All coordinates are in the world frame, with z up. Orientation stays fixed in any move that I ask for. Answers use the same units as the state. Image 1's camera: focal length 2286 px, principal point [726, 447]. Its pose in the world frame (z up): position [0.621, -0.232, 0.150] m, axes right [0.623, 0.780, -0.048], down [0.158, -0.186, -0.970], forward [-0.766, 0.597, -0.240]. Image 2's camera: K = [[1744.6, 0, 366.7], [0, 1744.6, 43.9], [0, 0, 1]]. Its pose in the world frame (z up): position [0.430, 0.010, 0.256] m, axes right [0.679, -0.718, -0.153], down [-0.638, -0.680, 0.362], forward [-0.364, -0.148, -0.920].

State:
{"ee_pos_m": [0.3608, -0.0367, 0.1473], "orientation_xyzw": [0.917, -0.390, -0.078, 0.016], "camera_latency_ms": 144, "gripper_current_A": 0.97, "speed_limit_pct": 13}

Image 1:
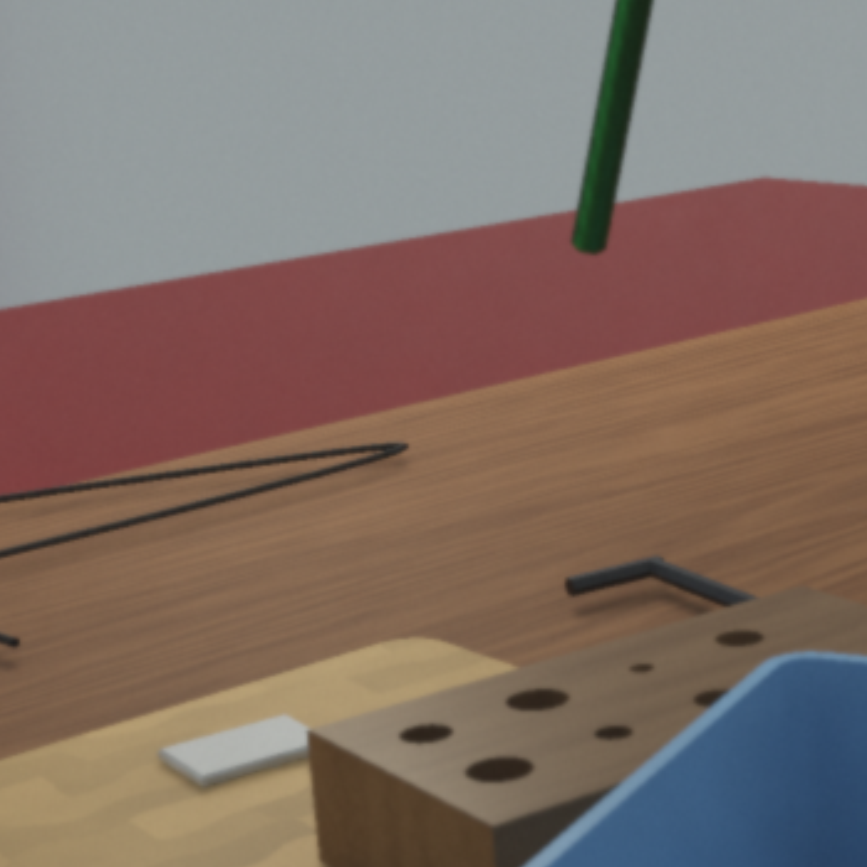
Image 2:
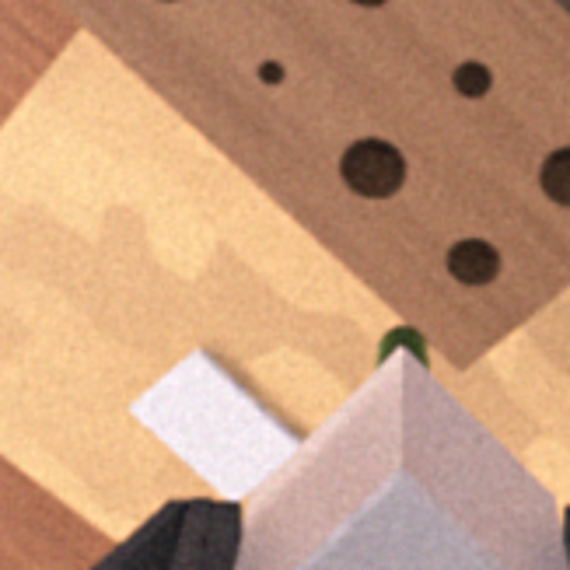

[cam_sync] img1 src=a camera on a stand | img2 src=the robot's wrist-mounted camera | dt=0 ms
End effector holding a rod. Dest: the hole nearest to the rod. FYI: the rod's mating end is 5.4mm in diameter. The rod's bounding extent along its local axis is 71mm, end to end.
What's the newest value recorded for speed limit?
13%
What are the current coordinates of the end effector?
[0.3608, -0.0367, 0.1473]
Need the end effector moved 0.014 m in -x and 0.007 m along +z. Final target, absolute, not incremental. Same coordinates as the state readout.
[0.3468, -0.0367, 0.1543]
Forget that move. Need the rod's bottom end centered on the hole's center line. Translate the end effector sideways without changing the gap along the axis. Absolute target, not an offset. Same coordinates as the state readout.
[0.3602, -0.0372, 0.1473]
